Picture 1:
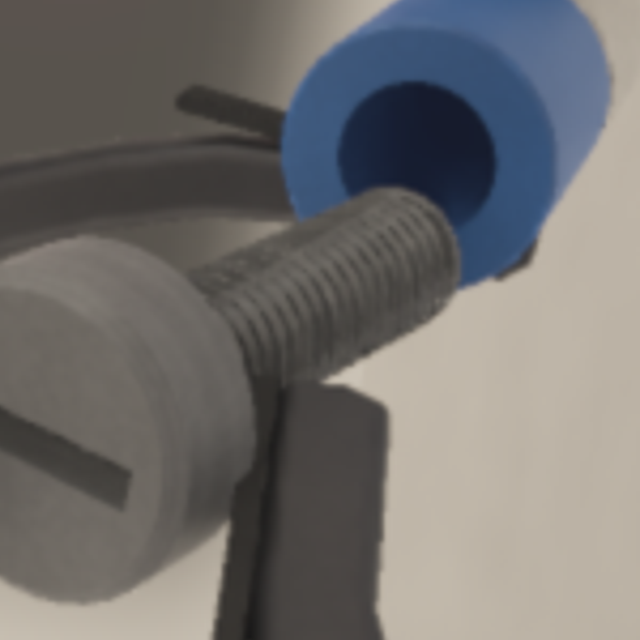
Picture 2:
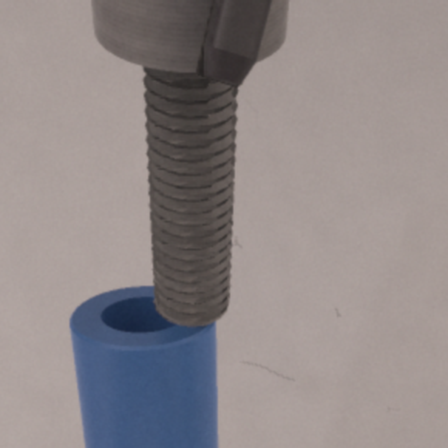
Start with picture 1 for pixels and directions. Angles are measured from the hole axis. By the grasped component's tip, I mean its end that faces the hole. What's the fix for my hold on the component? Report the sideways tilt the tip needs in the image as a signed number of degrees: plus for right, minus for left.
-15°

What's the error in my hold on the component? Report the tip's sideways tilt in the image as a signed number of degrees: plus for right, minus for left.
15°

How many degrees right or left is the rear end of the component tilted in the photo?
15° left.

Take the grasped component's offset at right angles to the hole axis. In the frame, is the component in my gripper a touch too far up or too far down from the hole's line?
down

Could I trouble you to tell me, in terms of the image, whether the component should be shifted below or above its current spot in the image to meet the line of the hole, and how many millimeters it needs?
Above, 6 mm

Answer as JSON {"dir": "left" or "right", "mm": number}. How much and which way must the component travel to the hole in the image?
{"dir": "right", "mm": 1}

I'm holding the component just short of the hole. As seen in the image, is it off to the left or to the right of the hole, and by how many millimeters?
To the left, 1 mm
